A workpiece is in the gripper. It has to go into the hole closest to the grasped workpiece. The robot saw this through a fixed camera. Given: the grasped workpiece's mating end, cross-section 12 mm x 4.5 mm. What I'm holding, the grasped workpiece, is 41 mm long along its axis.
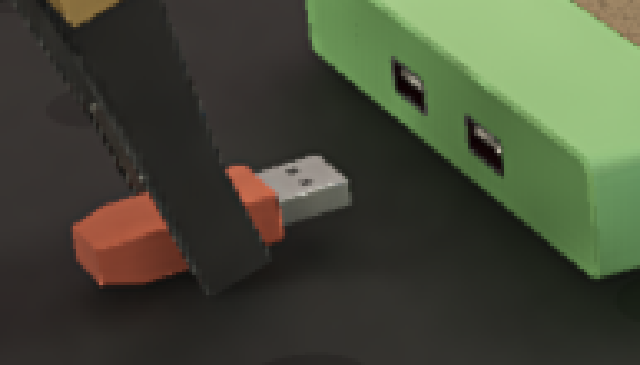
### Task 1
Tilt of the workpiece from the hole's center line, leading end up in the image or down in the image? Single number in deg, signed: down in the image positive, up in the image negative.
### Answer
-2

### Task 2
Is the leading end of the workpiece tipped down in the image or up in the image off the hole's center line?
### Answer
up

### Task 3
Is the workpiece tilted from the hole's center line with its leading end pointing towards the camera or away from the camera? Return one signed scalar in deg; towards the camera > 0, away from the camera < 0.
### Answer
0

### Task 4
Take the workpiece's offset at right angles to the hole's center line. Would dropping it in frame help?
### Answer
Yes

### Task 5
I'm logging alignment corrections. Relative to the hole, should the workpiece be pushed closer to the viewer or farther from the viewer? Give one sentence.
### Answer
It should be pushed closer to the viewer.

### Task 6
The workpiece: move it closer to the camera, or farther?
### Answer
Closer

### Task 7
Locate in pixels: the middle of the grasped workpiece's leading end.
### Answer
(334, 179)

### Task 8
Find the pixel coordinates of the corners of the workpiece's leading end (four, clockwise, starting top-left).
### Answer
(317, 154), (348, 179), (352, 205), (321, 179)

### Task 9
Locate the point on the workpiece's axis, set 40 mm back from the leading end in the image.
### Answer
(92, 254)

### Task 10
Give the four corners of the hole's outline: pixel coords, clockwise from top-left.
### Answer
(466, 118), (499, 144), (502, 173), (469, 146)

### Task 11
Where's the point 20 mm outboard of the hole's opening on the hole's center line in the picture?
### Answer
(367, 176)

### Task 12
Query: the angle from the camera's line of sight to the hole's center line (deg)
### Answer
69°

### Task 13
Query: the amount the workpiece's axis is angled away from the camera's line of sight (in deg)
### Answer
72°

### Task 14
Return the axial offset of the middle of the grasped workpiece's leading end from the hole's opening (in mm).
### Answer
23 mm

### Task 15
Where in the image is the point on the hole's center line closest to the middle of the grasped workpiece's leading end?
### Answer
(348, 181)

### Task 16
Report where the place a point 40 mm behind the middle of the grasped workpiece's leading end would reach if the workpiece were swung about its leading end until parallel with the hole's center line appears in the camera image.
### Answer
(89, 243)

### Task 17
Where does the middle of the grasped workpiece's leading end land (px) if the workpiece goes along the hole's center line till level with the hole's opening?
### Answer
(469, 144)

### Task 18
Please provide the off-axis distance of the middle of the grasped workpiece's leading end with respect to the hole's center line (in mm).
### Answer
6 mm

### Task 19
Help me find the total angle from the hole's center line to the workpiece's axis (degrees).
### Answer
2°
